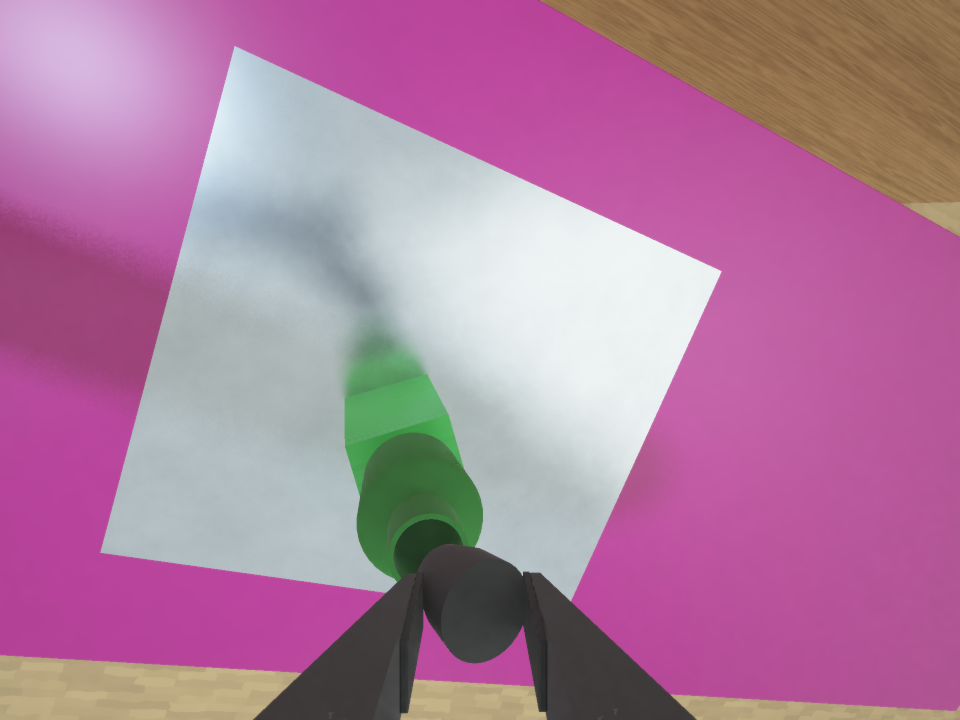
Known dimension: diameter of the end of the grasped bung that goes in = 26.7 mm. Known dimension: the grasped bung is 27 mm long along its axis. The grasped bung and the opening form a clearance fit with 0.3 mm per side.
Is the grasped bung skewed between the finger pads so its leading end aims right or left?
Left
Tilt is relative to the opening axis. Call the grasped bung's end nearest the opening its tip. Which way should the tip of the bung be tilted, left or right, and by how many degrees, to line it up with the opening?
Right, 18 degrees
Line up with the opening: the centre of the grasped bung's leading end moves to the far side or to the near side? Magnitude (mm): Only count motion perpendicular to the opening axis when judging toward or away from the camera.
Far side, 5 mm
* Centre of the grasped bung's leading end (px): (444, 575)
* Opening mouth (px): (429, 554)
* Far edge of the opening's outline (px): (437, 587)
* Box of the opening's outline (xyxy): [393, 519, 463, 589]
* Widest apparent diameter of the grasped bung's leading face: 66 px
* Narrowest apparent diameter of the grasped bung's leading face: 52 px
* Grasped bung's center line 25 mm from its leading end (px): (482, 607)
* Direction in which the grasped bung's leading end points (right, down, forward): [-0.49, 0.01, 0.87]
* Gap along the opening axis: 32 mm
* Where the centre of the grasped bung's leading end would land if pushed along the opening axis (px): (435, 540)
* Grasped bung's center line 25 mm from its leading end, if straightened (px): (455, 613)
